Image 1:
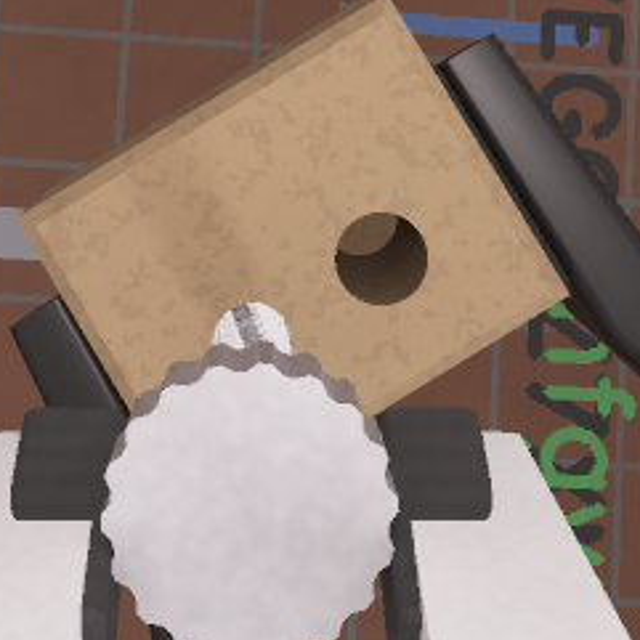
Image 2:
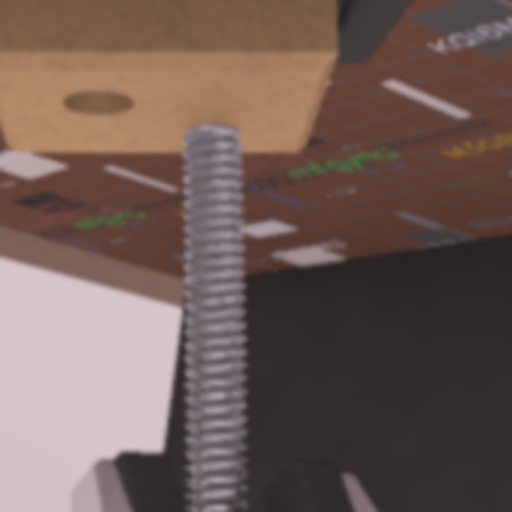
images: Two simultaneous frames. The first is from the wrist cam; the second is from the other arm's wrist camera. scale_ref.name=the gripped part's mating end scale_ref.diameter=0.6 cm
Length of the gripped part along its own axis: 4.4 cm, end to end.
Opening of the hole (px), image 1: x=381, y=258
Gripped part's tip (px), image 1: x=252, y=340
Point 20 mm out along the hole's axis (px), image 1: x=405, y=304
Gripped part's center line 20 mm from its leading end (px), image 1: x=251, y=400
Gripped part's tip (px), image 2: x=212, y=132
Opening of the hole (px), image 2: x=98, y=103
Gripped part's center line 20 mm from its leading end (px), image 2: x=215, y=330
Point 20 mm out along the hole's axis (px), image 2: x=96, y=299
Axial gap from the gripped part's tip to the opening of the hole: 2.9 mm
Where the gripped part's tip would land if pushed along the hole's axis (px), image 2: x=212, y=104
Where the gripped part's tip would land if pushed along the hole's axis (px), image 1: x=252, y=332
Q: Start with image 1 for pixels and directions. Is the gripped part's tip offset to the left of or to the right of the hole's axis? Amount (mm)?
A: Left, 9.9 mm
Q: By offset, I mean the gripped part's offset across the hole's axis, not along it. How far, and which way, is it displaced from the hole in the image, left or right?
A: 9.9 mm left
